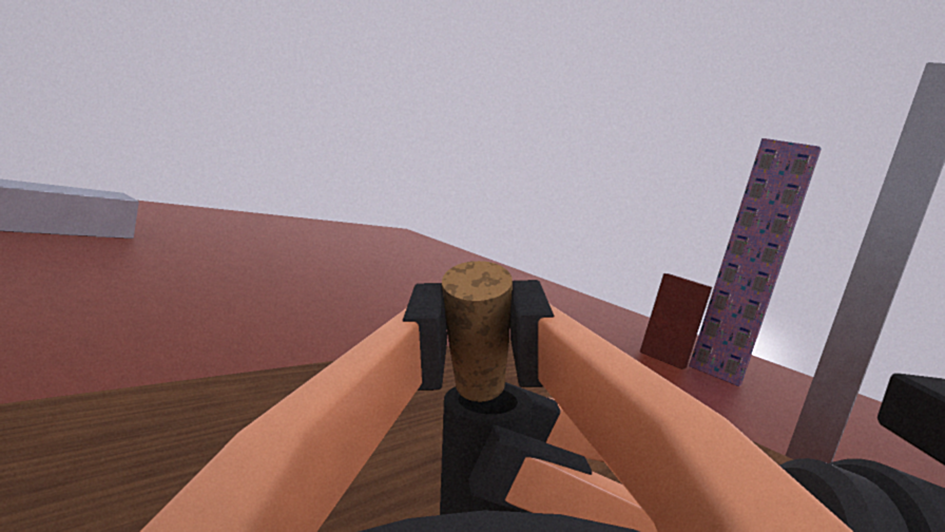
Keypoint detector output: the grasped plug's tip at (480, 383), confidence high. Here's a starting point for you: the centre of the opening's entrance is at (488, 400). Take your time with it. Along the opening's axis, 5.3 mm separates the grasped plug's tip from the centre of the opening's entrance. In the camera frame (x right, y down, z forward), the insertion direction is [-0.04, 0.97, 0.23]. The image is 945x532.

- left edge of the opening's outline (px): (458, 398)
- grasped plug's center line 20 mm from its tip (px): (478, 331)
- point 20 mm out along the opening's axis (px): (491, 337)
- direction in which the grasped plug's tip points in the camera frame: [0.03, 0.84, 0.54]
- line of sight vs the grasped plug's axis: 46 degrees
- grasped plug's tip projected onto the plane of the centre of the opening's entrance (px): (479, 399)
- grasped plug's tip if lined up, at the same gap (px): (488, 383)
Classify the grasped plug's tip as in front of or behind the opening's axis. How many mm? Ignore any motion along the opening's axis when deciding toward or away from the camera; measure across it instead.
0.0 mm
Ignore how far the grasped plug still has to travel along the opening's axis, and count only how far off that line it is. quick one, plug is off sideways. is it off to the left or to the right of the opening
to the left
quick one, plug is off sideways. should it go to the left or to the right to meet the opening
to the right
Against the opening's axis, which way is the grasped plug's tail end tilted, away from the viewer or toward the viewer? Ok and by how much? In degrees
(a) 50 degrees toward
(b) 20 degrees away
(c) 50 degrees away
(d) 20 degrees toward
d
